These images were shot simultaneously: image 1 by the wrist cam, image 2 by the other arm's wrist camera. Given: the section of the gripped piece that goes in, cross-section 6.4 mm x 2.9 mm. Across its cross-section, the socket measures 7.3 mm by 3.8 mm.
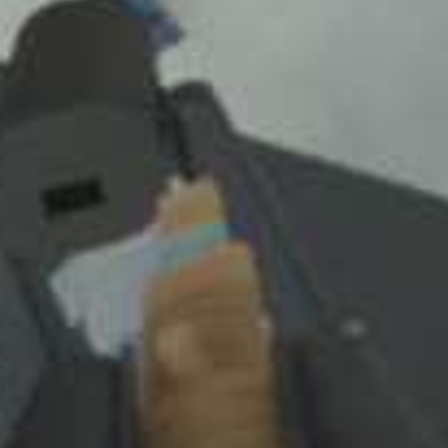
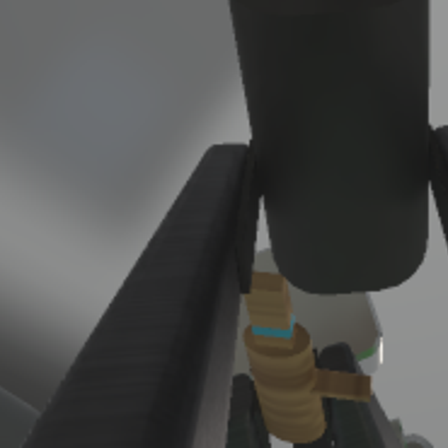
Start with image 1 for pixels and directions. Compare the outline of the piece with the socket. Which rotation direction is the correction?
Clockwise
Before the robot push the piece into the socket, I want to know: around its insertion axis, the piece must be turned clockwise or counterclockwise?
Clockwise
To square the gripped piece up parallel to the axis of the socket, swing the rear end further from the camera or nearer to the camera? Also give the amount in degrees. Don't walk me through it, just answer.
nearer, 1°
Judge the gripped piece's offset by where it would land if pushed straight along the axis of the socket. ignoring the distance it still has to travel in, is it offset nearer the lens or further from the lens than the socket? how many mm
nearer the lens, 5.0 mm
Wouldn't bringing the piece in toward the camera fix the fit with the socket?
No
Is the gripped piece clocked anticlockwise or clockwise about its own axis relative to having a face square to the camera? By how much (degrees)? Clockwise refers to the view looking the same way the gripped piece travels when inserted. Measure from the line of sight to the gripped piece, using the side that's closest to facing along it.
anticlockwise, 21°
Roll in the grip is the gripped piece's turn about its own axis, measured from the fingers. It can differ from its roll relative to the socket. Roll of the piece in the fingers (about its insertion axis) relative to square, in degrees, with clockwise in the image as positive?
-21°
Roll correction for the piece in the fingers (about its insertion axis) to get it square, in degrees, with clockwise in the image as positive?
21°
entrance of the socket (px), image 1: (73, 199)
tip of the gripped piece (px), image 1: (189, 197)
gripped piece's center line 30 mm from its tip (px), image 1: (204, 371)
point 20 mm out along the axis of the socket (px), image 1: (64, 290)
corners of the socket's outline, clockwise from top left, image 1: (40, 193), (97, 177), (106, 204), (49, 220)
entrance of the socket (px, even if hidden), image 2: (352, 241)
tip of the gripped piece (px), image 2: (264, 281)
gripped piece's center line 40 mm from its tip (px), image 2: (292, 413)
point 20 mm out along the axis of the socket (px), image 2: (358, 318)
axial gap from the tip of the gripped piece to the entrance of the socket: 0.0100 m
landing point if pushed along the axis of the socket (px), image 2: (256, 241)
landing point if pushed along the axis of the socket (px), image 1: (184, 159)
